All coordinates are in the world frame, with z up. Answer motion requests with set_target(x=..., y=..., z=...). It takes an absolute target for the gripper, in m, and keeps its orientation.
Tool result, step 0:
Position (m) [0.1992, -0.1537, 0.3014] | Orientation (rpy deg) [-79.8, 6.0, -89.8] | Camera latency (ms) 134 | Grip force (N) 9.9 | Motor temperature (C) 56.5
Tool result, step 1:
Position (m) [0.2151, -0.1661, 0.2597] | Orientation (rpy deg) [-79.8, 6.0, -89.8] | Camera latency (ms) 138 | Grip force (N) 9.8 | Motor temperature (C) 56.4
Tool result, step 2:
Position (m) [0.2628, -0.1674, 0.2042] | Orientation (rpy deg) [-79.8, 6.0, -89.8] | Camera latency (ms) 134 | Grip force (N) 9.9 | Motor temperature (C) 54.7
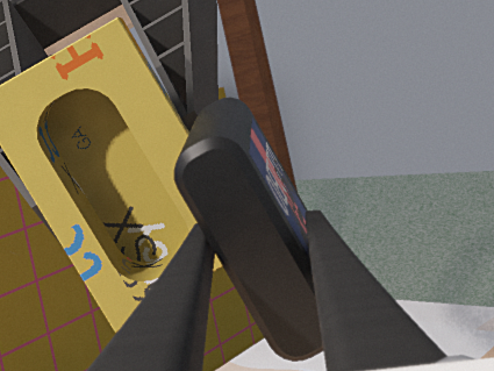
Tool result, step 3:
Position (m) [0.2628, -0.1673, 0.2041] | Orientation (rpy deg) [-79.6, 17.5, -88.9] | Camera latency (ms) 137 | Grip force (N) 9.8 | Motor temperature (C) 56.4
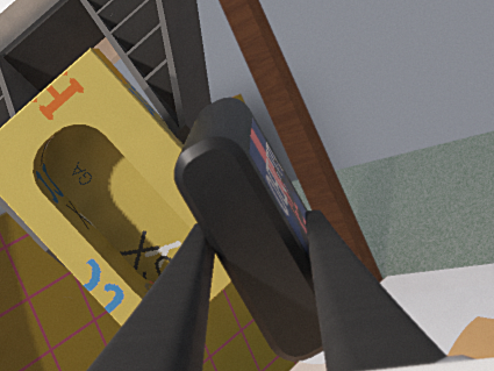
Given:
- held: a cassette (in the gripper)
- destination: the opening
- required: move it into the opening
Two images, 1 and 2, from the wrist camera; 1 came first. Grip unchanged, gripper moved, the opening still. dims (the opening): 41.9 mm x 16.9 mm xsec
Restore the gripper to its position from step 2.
set_target(x=0.2628, y=-0.1674, z=0.2042)
